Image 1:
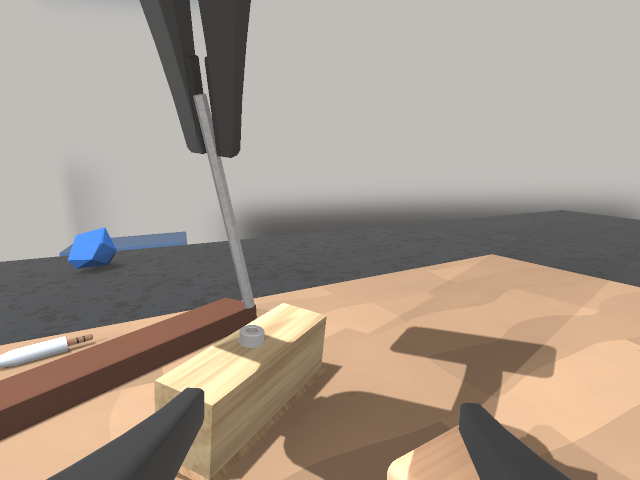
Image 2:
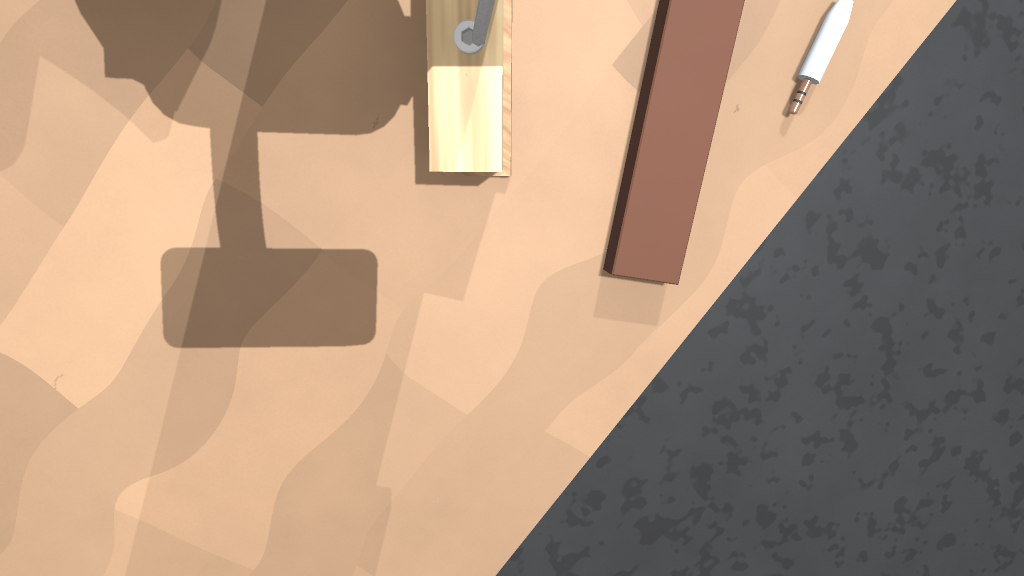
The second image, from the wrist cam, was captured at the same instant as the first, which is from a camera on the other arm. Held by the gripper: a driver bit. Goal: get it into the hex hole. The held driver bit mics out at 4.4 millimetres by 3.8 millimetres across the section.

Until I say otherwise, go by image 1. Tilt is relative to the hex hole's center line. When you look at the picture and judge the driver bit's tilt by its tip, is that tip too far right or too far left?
The tip is too far right.
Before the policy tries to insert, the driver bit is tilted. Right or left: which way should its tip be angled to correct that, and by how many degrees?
Left, 14.2 degrees
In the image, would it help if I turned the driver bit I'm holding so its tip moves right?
No
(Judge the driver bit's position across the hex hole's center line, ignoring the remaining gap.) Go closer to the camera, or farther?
Closer.
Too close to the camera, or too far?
Too far.
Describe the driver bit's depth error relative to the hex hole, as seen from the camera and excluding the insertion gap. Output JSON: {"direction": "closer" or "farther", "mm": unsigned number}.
{"direction": "farther", "mm": 3.7}
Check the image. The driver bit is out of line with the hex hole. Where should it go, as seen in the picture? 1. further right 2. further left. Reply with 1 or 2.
1
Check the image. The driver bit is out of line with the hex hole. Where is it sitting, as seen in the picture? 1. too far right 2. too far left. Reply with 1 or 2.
2
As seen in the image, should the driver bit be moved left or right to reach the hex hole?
Right
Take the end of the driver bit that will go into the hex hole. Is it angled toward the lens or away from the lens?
Away from the lens
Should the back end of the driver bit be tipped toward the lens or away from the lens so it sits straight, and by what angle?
Away from the lens, 7.5°
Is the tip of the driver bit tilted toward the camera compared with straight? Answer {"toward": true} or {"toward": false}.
{"toward": false}
